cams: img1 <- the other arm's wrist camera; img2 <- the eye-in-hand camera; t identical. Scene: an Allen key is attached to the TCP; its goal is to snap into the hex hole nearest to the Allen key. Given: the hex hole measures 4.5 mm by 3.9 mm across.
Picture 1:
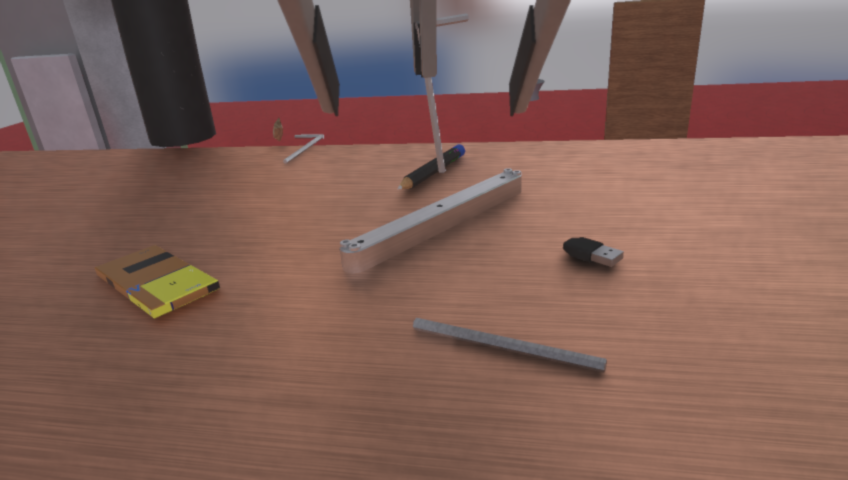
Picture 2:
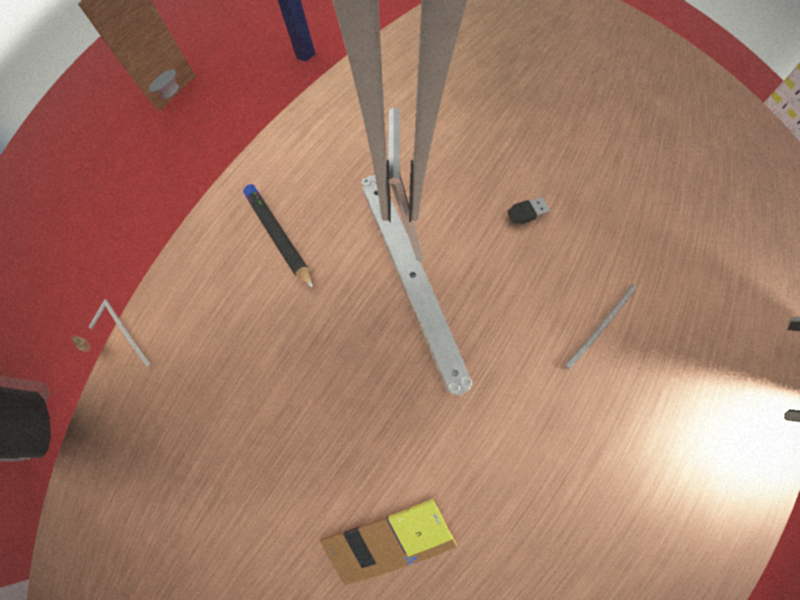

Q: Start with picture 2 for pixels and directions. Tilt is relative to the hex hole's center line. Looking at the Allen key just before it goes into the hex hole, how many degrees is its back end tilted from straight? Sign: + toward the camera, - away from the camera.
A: +3°
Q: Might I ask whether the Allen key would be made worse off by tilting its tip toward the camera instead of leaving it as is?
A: No
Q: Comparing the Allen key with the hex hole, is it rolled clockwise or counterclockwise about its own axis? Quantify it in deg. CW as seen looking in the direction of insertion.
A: Hard to tell from this view: probably between 40° clockwise and 5° clockwise. A closer look or another angle would help.
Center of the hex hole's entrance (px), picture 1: (439,205)
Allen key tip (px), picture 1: (442,171)
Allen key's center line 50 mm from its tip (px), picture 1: (429,85)
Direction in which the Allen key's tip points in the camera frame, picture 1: [0.16, 0.92, 0.35]
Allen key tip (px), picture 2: (419,258)
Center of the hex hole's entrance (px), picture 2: (412,274)
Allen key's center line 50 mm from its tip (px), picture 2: (407,218)
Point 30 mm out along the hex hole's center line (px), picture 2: (412,255)
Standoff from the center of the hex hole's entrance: 23 mm
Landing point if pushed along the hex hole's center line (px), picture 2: (419,272)
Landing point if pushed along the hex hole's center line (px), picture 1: (444,207)
